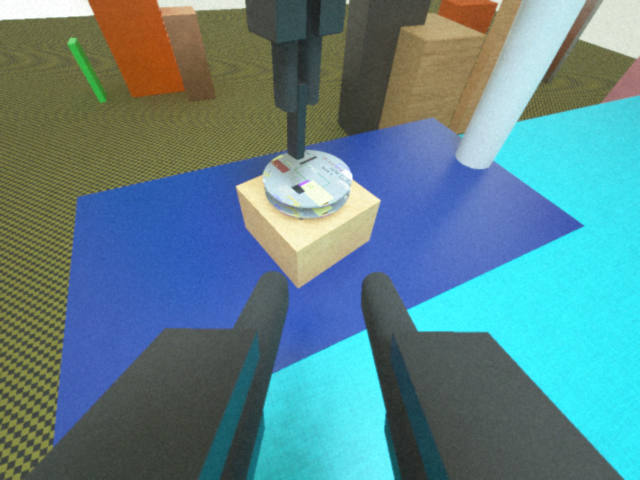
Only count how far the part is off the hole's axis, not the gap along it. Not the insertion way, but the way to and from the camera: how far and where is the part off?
3.3 mm too close to the camera
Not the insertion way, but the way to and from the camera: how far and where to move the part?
3.3 mm farther from the camera
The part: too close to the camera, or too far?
Too close
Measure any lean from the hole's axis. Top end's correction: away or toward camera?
toward
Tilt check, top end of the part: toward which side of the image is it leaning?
Right
